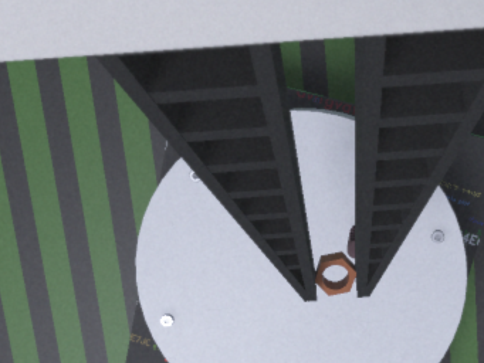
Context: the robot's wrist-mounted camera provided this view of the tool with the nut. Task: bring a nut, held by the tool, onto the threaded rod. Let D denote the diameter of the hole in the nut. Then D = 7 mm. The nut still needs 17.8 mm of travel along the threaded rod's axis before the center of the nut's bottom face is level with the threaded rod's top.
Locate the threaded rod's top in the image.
[356, 249]

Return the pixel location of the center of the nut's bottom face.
[335, 269]

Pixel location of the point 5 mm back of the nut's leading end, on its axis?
[335, 277]

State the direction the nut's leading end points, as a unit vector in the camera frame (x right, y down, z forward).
[-0.04, -0.35, 0.93]

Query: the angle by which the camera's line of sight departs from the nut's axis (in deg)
24 degrees

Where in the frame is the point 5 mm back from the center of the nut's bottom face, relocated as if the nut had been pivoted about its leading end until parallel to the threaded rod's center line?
[333, 274]

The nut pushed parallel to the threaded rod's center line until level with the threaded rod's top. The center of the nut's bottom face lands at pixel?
[338, 252]

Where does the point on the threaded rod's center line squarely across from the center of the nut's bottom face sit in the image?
[354, 266]

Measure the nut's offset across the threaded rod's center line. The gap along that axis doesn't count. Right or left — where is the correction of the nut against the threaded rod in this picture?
Right

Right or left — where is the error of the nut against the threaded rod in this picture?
Left

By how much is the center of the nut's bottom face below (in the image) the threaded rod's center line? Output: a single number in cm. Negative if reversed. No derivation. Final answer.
0.1

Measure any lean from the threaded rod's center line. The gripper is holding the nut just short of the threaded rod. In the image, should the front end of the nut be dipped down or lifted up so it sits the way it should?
down

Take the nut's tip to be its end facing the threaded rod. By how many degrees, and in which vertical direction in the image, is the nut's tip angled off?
8° up
